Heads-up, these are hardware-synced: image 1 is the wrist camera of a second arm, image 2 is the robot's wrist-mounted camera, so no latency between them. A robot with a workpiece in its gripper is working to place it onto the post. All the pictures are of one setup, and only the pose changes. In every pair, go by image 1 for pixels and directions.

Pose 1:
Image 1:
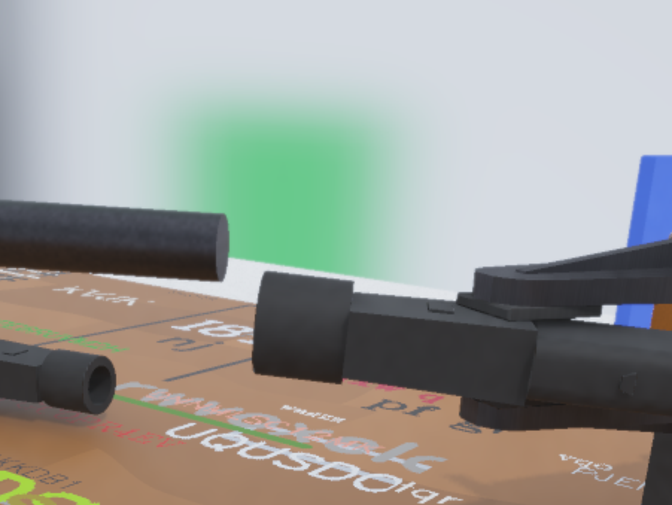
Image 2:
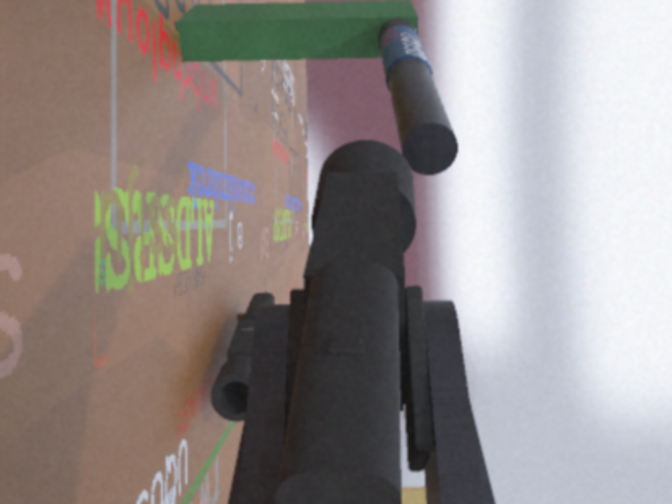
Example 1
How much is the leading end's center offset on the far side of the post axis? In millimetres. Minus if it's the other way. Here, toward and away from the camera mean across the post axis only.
6.4

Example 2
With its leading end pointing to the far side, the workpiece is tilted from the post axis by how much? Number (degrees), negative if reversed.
-3

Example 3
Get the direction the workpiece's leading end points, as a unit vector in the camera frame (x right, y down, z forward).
[-0.99, -0.12, 0.02]

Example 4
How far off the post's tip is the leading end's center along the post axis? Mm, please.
6.3 mm

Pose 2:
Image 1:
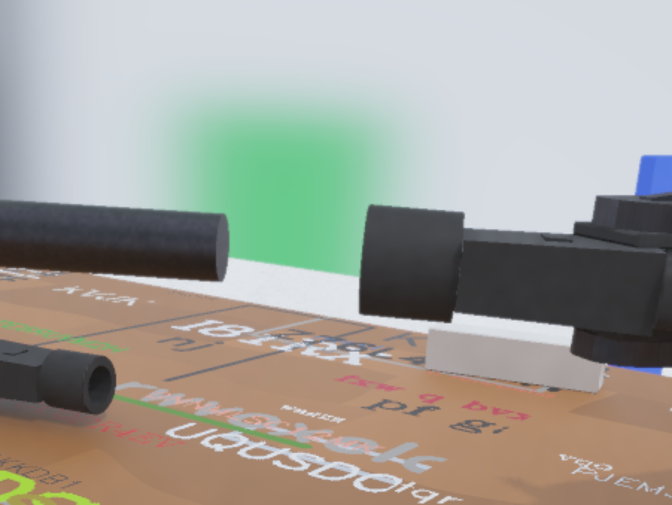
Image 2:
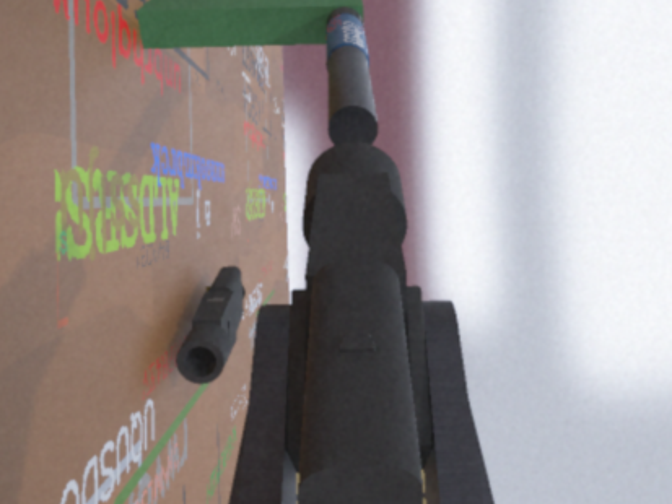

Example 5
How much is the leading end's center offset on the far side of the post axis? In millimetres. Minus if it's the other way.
1.9

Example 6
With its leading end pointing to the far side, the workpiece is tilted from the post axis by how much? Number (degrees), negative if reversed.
-1

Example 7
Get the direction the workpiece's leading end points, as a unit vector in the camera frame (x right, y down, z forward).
[-0.99, -0.11, 0.07]

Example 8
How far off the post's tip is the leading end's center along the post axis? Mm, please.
25.2 mm
